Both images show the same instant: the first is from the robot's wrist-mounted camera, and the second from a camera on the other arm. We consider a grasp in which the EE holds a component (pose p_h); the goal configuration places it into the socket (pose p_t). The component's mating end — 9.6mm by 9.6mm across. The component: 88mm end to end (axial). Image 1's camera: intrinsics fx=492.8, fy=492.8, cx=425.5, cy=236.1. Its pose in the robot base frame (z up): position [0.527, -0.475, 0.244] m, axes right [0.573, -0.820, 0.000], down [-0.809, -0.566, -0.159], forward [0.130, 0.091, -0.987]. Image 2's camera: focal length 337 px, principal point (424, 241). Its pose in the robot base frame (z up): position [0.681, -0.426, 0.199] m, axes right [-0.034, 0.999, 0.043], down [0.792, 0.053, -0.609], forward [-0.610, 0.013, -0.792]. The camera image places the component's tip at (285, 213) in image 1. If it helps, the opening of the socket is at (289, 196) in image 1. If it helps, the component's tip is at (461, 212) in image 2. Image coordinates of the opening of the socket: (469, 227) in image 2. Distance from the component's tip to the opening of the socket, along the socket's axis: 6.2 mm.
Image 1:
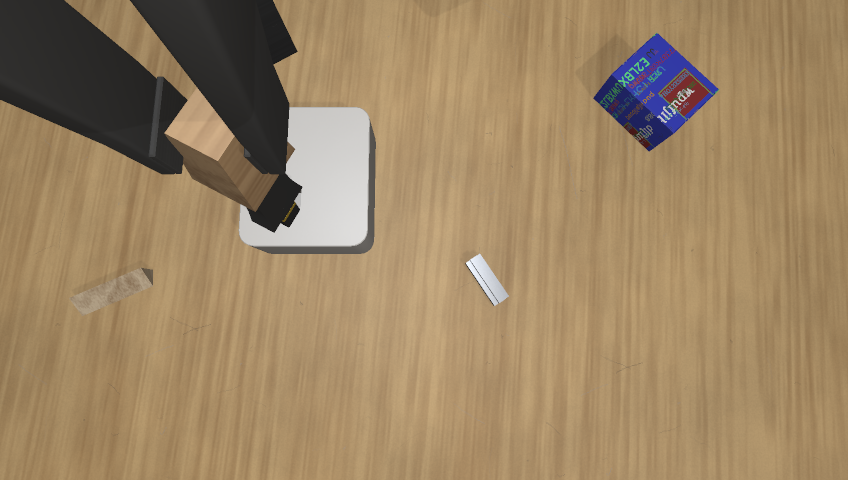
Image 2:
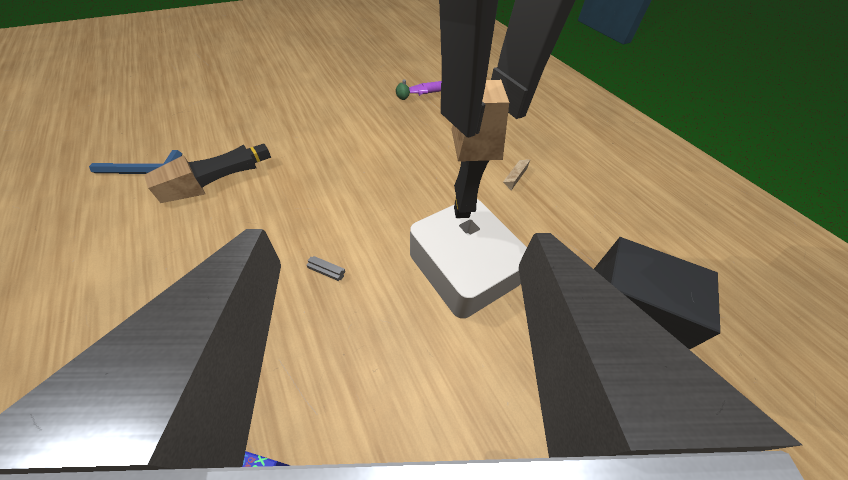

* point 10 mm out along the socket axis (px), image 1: (282, 191)
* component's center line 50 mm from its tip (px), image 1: (252, 172)
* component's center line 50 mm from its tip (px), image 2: (473, 156)
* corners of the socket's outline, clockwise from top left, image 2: (458, 225), (470, 218), (481, 229), (468, 236)
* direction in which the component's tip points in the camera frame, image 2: [-0.04, 0.54, 0.84]
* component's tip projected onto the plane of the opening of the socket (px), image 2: (460, 218)
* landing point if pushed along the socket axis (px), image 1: (289, 216)
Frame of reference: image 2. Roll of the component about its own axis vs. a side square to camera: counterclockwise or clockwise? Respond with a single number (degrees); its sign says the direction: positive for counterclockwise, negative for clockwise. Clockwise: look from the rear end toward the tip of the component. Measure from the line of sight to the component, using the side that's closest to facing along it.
18
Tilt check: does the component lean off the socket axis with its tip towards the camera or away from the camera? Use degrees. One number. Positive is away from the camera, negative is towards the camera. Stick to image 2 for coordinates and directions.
5
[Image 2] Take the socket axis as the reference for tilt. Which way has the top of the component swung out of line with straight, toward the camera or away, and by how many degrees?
Toward the camera, 5°
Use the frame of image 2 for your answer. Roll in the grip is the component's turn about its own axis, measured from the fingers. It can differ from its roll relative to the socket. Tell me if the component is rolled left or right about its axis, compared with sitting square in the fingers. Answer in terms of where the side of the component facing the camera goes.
left
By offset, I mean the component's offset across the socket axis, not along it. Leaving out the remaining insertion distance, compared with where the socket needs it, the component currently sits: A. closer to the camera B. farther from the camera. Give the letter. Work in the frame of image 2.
B
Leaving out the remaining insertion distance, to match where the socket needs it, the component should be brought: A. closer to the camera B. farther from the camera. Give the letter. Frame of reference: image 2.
A
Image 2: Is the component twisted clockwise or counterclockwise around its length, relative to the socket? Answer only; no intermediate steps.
clockwise
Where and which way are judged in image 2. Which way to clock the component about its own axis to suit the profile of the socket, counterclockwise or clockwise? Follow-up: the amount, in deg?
counterclockwise, 28 degrees
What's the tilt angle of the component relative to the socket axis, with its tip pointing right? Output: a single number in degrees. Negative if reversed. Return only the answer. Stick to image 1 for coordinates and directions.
-3
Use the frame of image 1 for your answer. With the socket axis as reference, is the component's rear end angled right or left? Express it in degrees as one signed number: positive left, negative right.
-3
